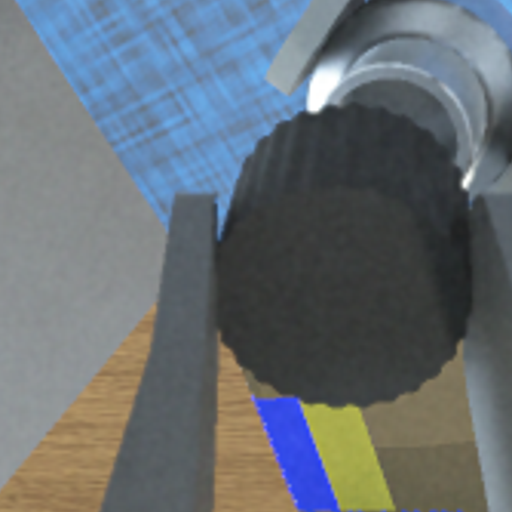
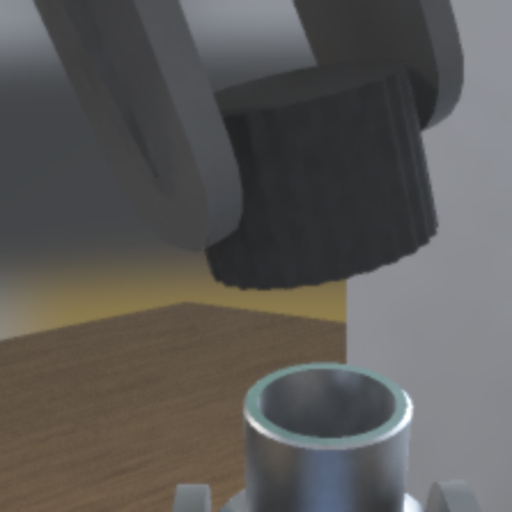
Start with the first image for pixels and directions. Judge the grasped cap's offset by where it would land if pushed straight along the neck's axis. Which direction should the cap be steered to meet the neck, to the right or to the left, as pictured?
It should be steered to the right.
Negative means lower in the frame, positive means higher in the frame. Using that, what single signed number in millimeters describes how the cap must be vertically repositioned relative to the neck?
+3 mm
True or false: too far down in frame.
True
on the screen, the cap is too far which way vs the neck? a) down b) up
a
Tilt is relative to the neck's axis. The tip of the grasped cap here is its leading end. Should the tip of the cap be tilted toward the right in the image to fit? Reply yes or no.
yes
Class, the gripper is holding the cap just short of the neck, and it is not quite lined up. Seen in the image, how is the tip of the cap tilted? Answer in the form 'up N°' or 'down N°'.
up 11°
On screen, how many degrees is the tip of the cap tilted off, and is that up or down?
11°, up
